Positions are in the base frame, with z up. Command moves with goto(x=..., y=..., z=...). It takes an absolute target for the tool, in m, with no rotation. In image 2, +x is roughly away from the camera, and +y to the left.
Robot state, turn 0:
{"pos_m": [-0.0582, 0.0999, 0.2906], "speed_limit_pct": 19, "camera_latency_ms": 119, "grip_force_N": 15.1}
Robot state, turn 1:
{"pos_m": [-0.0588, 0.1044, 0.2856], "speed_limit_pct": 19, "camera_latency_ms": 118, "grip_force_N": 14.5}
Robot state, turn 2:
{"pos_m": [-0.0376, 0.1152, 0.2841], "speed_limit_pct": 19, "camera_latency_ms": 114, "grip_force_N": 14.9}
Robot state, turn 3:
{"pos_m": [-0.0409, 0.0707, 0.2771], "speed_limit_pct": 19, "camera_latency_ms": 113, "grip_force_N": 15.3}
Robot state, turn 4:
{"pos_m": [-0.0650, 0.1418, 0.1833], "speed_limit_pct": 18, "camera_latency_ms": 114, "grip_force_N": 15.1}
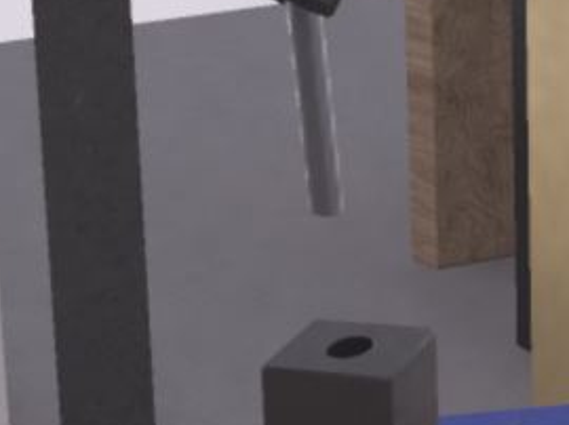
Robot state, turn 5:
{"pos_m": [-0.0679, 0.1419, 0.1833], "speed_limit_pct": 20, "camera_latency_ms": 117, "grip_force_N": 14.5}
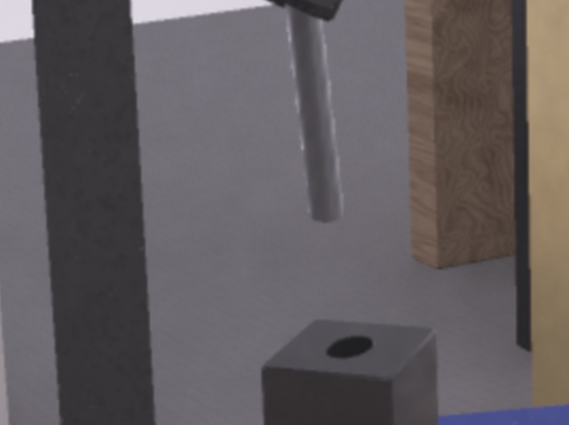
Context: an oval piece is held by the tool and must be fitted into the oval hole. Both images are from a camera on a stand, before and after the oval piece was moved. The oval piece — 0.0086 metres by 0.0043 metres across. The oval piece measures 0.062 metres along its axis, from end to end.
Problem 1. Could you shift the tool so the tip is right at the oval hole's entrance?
goto(x=-0.0604, y=0.1395, z=0.1631)

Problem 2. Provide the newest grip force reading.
14.5 N

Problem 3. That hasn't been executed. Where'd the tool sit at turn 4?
[-0.0650, 0.1418, 0.1833]
